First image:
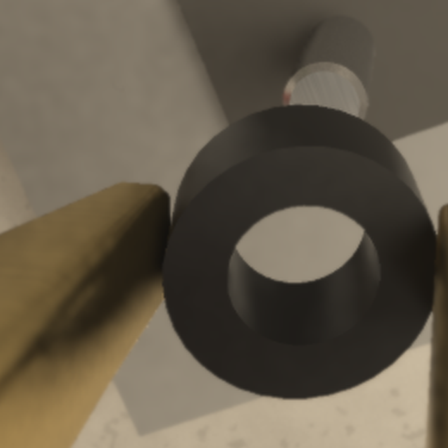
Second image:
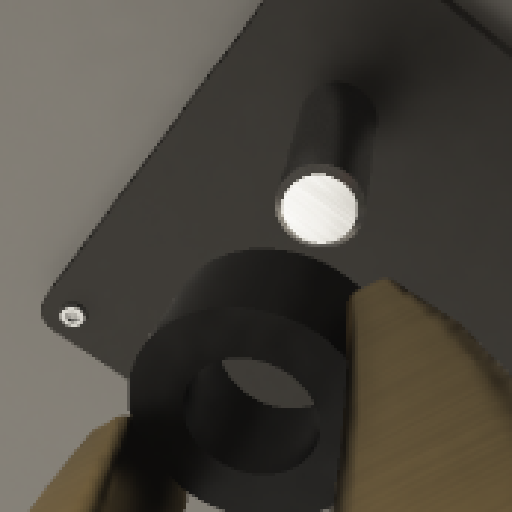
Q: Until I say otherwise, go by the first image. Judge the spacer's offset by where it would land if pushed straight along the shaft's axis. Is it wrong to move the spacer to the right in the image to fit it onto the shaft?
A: Yes
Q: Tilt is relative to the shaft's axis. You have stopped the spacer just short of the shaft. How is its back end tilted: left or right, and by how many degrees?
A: Right, 8.9°
